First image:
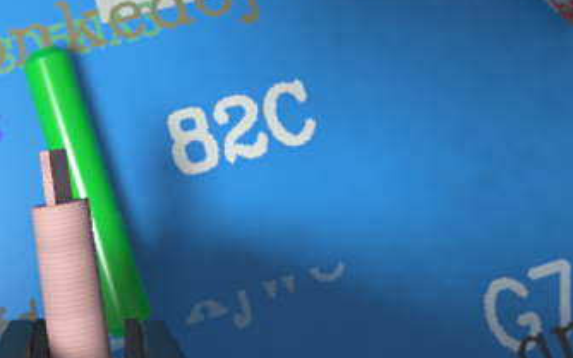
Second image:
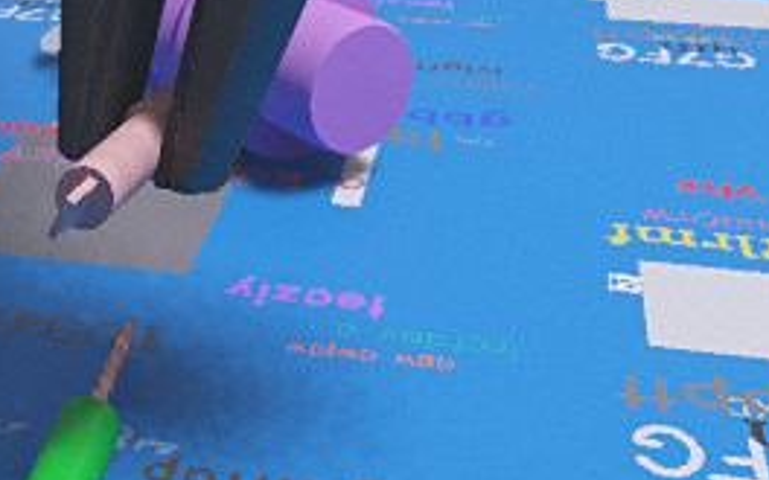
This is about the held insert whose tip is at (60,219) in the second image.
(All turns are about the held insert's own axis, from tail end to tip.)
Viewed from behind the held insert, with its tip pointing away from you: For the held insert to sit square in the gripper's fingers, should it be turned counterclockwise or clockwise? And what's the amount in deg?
22 degrees clockwise
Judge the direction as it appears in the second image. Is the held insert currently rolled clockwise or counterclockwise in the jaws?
Clockwise
